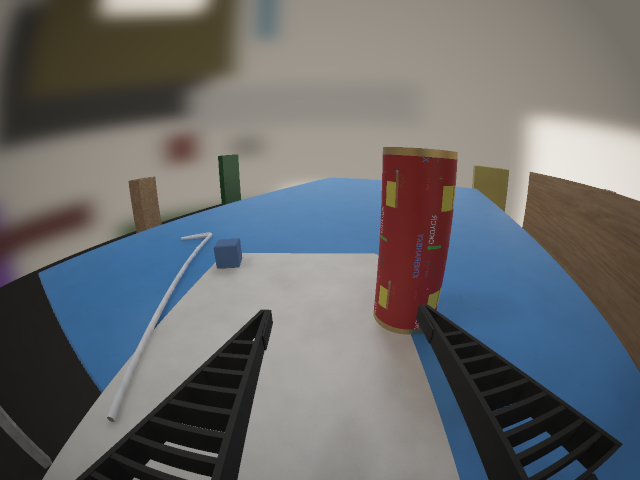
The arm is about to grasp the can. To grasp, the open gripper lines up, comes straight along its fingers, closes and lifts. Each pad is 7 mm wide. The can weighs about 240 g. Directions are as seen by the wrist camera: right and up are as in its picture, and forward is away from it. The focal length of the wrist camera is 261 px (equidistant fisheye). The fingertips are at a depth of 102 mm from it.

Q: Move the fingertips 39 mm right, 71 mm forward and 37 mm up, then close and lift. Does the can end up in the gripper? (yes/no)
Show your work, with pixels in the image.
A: Open fingertips: (349, 230) and (432, 230)
Their height above the table: 78 mm
Way in: a finger hits the can at (440, 240).
Answer: no
